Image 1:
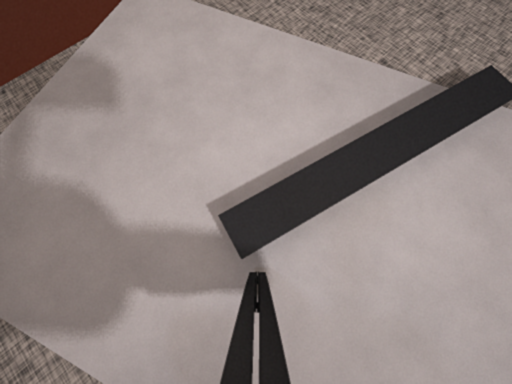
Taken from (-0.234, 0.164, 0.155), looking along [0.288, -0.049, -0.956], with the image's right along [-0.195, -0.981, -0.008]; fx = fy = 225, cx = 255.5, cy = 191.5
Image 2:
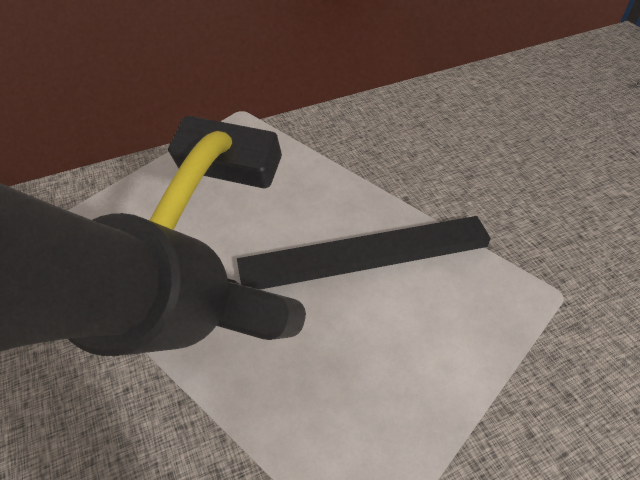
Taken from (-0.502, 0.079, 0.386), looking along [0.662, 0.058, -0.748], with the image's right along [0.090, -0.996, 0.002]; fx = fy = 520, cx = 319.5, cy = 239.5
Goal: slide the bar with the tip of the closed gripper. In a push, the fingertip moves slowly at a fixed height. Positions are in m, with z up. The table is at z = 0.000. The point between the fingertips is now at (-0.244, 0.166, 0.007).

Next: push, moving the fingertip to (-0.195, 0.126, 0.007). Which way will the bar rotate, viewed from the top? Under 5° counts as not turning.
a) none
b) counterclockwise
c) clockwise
c
